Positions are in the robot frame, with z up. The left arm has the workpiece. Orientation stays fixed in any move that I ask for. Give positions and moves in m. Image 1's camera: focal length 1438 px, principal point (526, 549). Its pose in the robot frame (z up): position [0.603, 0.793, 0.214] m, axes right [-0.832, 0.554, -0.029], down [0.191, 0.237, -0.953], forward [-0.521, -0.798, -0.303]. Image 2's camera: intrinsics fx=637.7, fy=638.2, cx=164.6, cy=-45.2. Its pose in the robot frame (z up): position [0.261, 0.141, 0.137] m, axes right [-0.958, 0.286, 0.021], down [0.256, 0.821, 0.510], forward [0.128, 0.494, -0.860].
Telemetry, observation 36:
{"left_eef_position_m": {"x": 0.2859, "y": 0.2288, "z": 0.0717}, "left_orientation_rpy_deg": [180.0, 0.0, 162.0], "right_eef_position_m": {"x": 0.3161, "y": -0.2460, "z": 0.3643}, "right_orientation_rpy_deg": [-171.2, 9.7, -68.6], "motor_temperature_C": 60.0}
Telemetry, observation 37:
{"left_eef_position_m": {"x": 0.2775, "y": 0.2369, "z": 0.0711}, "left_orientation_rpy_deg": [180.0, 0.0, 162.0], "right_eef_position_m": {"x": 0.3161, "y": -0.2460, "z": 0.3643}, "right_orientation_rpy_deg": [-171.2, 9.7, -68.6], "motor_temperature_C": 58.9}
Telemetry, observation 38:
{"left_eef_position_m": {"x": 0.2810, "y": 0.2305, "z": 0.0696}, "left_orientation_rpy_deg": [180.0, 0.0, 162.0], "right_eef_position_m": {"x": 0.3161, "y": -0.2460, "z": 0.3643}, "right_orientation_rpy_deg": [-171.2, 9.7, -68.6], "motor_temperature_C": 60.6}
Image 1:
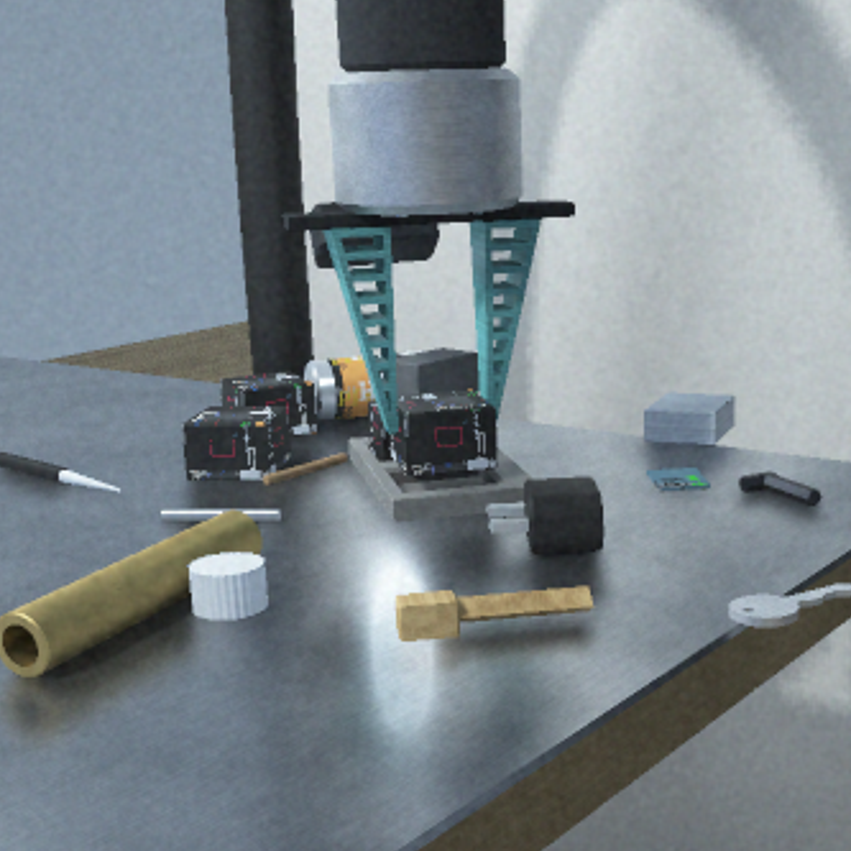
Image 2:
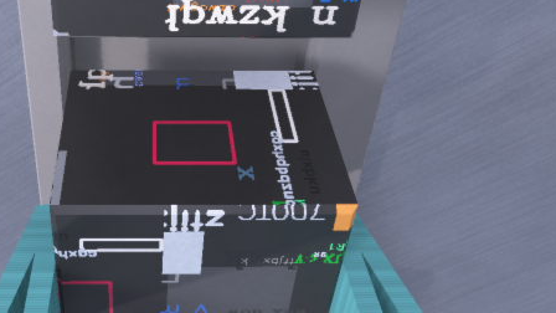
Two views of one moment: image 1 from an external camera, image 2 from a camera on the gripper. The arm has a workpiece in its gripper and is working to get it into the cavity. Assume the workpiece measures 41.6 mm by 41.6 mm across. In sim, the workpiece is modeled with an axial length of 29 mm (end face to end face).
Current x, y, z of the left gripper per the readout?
{"x": 0.2810, "y": 0.2305, "z": 0.0696}

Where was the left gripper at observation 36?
{"x": 0.2859, "y": 0.2288, "z": 0.0717}
